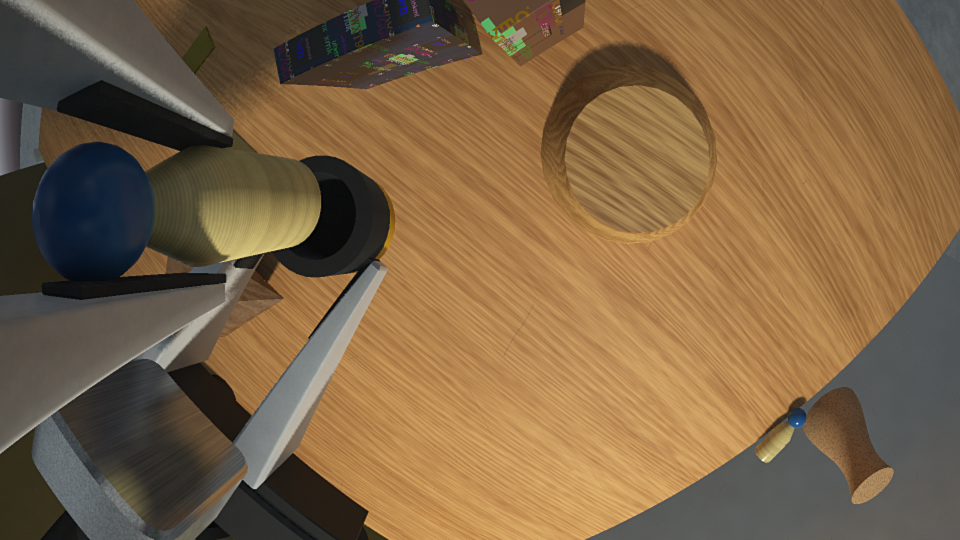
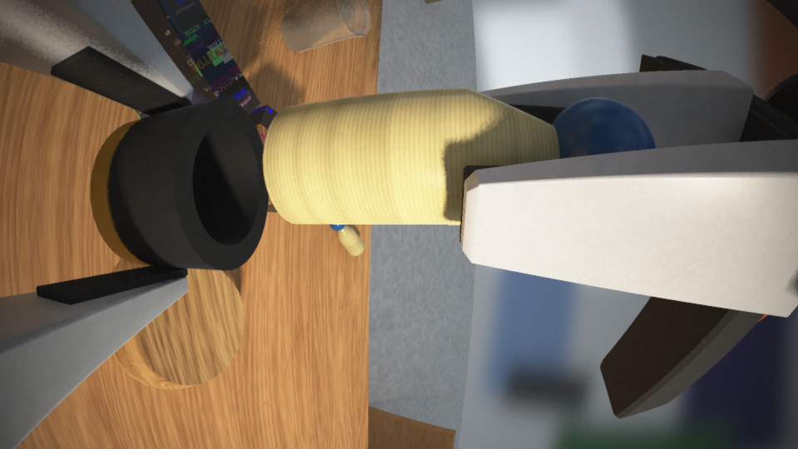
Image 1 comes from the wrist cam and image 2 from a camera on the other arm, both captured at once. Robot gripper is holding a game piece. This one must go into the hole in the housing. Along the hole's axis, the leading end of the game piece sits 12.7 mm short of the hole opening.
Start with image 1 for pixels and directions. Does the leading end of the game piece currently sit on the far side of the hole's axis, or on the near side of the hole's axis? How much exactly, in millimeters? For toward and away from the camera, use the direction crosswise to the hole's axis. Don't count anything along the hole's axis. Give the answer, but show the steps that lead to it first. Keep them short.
Image 1: leading end at x=284, y=202, hole at x=314, y=215
Image 2: leading end at x=295, y=164, hole at x=230, y=184
Let g be the gap along the axis, d the offset away from image 1's camera, and s the offset downward in image 1
s ≈ -1.2 mm
In image 1 it looks 7.4 mm out along the axis: 0.43 g + 0.9 d + 0.01 s = 7.4
In image 2 it looks 10.9 mm out along the axis: 0.83 g - 0.16 d - 0.53 s = 10.9
Solving: g = 12.8 mm, d = 2.1 mm
So: 2.1 mm to the far side
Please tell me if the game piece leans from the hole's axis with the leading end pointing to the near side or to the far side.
near side
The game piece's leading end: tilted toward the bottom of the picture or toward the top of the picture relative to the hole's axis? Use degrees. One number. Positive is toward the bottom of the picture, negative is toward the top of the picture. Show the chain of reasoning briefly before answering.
Leading end at x=284, y=202
50 mm back along its center line: x=76, y=214
If it were straight, that would be at x=94, y=156
The difference has a component of 62.3 px toward the bottom of the picture
At about 8.75 px/mm, that's 62.3 / 8.75 = 7.1 mm
Its tail end leans asin(7.1 / 50) = 8° that way, so its leading end points toward the top of the picture
So: -8
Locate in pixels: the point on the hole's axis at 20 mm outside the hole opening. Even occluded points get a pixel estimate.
x=274, y=206
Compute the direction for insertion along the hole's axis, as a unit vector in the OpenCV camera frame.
[0.02, -0.04, 1.00]
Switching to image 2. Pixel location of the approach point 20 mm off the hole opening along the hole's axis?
x=337, y=177
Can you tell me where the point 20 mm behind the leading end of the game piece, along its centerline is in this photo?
x=416, y=157
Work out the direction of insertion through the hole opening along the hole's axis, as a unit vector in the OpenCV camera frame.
[-1.00, 0.01, 0.09]
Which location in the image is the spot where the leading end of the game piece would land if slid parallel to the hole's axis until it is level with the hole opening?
x=231, y=170
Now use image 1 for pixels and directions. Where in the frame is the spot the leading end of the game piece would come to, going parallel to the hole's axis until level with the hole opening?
x=308, y=209
